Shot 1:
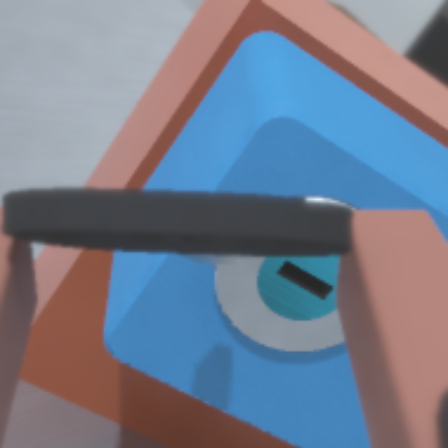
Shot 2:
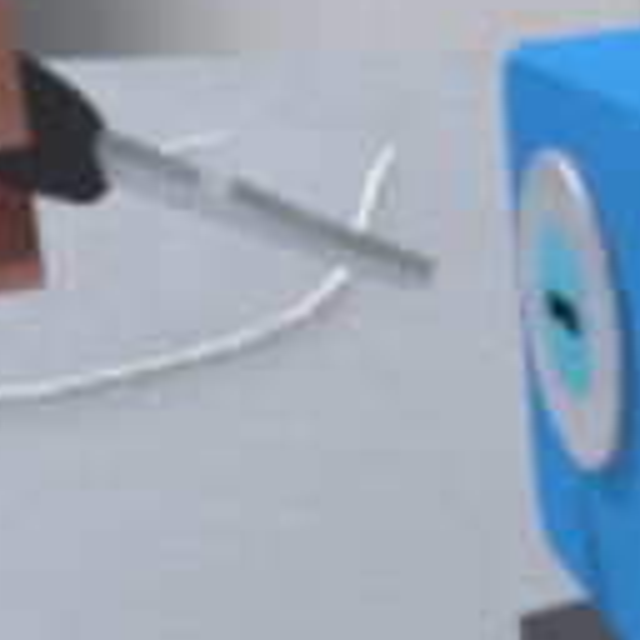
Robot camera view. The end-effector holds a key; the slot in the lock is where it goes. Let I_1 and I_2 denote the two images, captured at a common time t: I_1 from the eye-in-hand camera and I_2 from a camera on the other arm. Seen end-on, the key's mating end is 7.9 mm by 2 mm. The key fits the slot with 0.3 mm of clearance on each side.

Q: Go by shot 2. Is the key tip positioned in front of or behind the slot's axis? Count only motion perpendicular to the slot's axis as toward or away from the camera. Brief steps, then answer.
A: Shot 2: tip at (434, 277), slot at (563, 311)
Shot 1: tip at (229, 257), slot at (305, 280)
Let g be the gap along the axis, d the offset away from shot 2's camera, and s the offset downward in shot 2
s ≈ -4.5 mm
In shot 2 it looks 10.4 mm out along the axis: 0.96 g + 0.27 d = 10.4
In shot 1 it looks -9.1 mm across the axis (right is positive): -0.87 d - 0.49 s = -9.1
Solving: g = 7.2 mm, d = 13.0 mm
Answer: behind
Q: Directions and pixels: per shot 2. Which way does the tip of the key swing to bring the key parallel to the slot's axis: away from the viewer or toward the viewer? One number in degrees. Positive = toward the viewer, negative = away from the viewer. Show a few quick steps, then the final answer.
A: If it were straight, the key would be seen about 78° from end-on
It's seen about 96° from end-on
Its rear end leans 96 - 78 = 18° away from the viewer, so its tip points toward the viewer
Answer: -18
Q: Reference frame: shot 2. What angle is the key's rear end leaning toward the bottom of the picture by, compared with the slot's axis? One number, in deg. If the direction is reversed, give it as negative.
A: -29
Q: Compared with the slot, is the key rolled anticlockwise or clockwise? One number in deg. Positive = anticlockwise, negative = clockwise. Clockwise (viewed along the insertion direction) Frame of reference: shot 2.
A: 32
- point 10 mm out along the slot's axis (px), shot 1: (312, 318)
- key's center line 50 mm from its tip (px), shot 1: (177, 222)
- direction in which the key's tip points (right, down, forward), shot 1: [0.00, 0.00, 1.00]
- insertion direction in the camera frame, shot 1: [-0.10, -0.54, 0.83]
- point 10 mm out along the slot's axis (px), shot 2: (442, 331)
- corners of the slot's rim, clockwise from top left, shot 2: (546, 283), (578, 309), (581, 341), (549, 314)
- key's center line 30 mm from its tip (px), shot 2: (113, 158)
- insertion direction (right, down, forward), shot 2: [0.97, -0.14, 0.21]
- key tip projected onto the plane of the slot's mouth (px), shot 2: (515, 264)
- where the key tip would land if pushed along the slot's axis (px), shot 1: (227, 230)
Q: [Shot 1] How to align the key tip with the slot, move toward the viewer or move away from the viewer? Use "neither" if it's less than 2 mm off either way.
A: away
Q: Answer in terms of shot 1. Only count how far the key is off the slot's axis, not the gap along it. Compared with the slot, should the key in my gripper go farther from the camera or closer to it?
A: It should go farther from the camera.
